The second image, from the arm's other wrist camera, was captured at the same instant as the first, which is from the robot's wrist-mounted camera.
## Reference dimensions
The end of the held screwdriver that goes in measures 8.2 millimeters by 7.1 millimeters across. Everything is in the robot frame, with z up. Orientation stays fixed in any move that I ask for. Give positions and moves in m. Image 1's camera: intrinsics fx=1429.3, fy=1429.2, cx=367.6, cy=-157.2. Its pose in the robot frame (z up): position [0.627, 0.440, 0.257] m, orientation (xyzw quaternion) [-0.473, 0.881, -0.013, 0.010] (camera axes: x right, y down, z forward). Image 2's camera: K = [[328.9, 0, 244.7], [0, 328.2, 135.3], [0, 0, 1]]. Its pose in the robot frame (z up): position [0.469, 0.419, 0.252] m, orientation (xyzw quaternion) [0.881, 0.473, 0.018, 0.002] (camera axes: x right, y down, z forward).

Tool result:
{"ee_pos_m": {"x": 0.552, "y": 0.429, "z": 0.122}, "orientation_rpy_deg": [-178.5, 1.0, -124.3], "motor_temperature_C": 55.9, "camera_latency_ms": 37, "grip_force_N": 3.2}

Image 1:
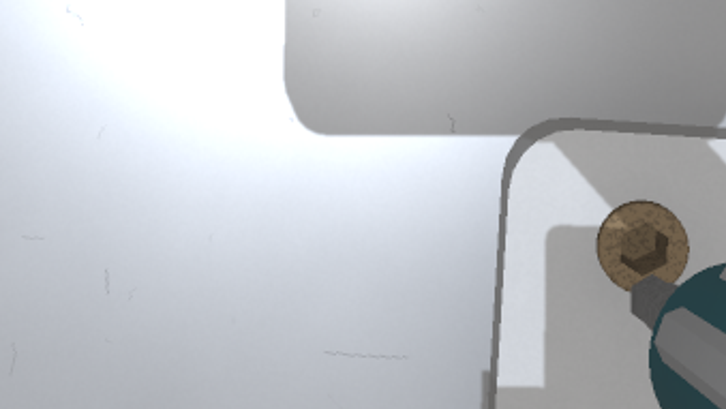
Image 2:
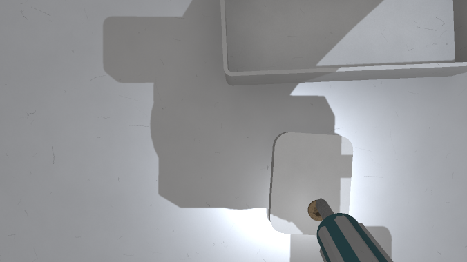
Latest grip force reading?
3.2 N
